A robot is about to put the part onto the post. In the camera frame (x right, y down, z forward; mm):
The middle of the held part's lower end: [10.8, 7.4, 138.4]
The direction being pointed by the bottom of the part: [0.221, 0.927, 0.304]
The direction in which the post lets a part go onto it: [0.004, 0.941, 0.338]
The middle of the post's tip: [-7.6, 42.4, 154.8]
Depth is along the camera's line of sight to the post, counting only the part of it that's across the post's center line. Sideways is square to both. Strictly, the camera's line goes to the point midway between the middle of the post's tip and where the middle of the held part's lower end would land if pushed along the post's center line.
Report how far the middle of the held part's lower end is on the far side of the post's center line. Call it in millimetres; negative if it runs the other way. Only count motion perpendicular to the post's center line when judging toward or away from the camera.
-3.4
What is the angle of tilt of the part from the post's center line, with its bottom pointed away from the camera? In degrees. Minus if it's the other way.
-1
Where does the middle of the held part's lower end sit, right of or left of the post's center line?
right
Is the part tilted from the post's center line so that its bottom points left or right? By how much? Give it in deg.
right, 13°
